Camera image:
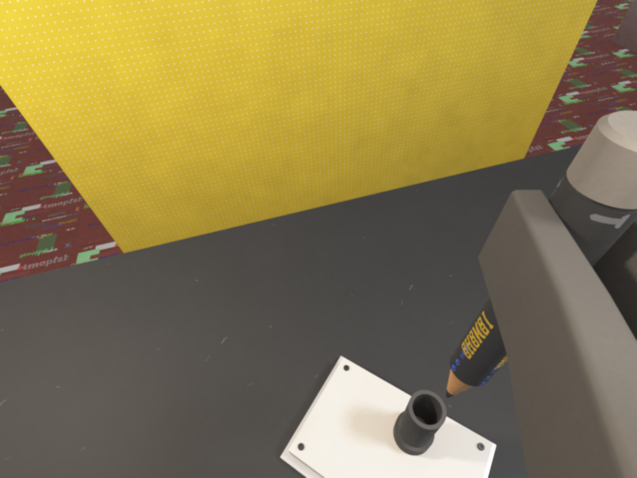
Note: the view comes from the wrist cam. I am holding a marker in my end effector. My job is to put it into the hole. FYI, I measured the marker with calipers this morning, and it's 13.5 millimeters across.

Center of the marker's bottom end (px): (447, 396)
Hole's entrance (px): (427, 409)
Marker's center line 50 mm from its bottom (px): (492, 336)
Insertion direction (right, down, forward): [0.05, 0.66, 0.75]
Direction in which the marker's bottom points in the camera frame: [0.00, 0.68, 0.73]
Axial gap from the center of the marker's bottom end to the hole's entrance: 40 mm
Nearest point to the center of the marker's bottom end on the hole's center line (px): (445, 380)
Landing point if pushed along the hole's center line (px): (428, 422)

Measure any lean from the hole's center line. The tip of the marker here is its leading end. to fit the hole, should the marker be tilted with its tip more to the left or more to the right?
right

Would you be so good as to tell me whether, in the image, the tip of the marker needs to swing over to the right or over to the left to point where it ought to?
It needs to swing 3° over to the right.

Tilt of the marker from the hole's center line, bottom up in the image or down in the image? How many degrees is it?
Down, 1°

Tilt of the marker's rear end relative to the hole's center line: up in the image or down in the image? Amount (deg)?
Up, 1°

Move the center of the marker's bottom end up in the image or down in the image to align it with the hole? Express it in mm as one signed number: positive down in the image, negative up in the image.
-6

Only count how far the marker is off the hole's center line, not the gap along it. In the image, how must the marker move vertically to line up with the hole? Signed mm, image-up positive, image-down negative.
+6 mm
